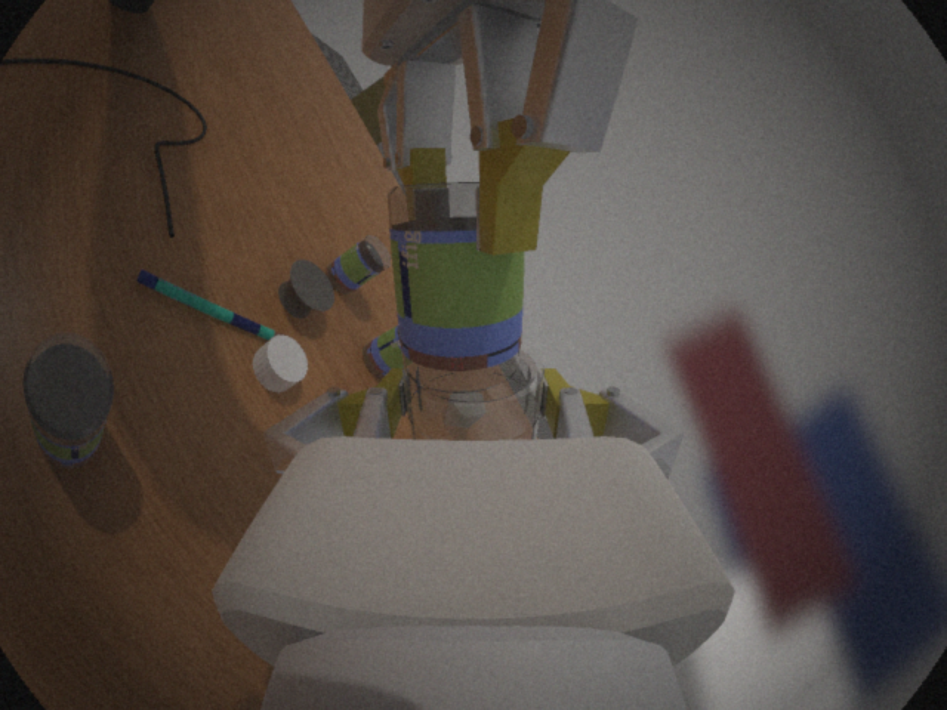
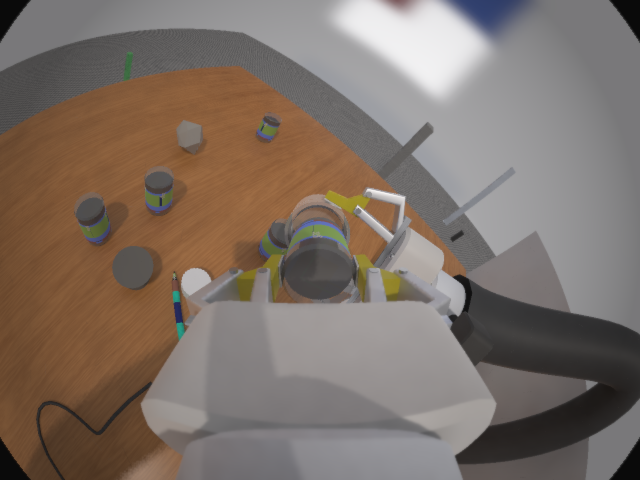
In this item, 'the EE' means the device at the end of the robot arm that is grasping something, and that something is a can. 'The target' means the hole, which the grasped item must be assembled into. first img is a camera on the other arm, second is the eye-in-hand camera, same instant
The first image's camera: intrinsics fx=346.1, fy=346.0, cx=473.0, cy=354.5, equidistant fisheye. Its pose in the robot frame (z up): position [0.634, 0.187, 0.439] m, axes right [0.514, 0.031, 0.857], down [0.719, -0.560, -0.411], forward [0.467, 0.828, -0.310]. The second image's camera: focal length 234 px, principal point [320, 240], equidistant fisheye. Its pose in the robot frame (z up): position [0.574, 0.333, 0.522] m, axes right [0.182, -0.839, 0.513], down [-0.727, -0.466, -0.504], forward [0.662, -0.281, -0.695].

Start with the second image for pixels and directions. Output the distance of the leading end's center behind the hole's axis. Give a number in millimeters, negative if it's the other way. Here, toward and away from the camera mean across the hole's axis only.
5.1
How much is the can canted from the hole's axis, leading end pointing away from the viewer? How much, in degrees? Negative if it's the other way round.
-1
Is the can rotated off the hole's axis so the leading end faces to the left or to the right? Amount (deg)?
Left, 1 degree
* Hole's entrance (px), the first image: [473, 365]
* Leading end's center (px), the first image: [462, 364]
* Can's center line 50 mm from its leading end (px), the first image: [456, 215]
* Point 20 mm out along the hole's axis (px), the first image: [473, 312]
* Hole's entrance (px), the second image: [317, 234]
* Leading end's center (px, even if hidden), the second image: [318, 242]
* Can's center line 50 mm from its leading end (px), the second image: [318, 272]
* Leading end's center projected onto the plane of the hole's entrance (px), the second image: [318, 241]
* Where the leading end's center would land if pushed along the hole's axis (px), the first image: [462, 370]
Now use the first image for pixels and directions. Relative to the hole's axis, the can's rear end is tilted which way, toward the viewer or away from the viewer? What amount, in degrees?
Toward, 1 degree
